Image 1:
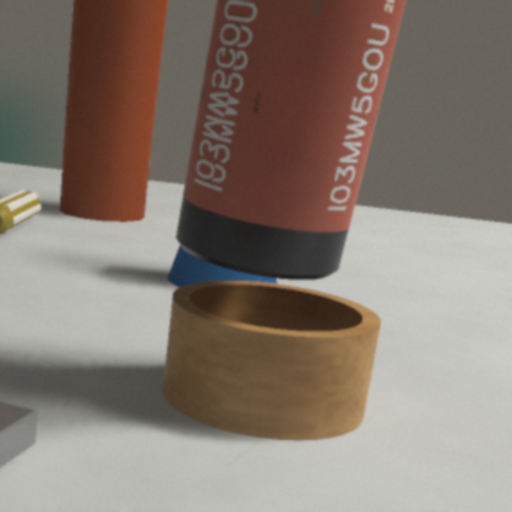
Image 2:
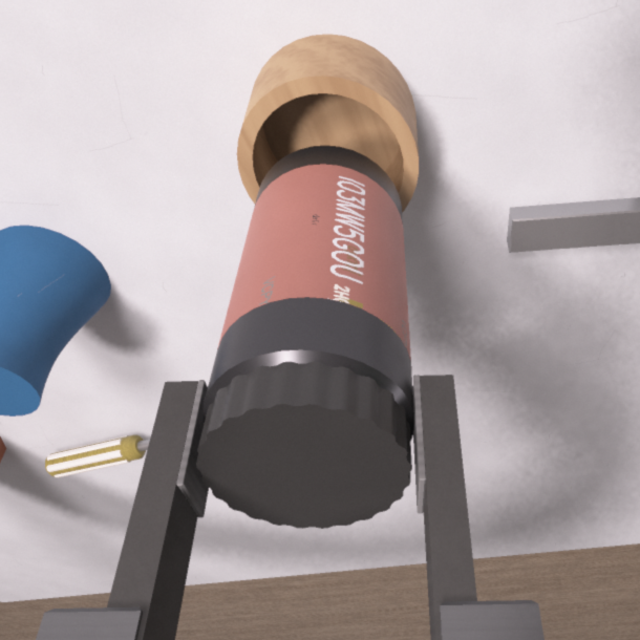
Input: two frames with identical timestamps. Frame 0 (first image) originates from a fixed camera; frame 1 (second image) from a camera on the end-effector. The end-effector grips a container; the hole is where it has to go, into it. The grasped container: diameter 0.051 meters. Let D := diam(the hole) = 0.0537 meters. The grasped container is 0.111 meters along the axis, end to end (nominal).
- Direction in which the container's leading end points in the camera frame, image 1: [-0.16, 0.92, 0.35]
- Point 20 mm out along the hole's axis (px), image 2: [325, 203]
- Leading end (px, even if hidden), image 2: [330, 214]
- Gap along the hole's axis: 14.4 mm
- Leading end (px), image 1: [255, 256]
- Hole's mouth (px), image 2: [328, 170]
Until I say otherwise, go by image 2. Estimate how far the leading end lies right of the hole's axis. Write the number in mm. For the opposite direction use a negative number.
2.1
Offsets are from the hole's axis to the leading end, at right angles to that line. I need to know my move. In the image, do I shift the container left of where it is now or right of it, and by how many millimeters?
Left of it, 2.1 mm
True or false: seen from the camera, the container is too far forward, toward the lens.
False
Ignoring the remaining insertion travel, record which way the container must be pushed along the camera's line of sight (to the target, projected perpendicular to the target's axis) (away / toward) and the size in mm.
Toward, 8.0 mm
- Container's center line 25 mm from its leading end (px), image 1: [272, 175]
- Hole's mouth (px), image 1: [275, 305]
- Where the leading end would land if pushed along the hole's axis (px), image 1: [249, 301]
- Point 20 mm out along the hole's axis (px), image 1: [284, 242]
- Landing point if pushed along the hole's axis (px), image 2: [332, 190]
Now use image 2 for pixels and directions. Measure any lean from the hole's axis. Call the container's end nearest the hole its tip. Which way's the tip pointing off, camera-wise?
Away from the camera.
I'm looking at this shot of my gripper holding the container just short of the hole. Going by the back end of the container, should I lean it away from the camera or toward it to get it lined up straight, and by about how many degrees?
Away from the camera, 5°
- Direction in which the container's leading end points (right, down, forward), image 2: [-0.01, -0.74, 0.67]
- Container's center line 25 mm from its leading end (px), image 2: [326, 255]
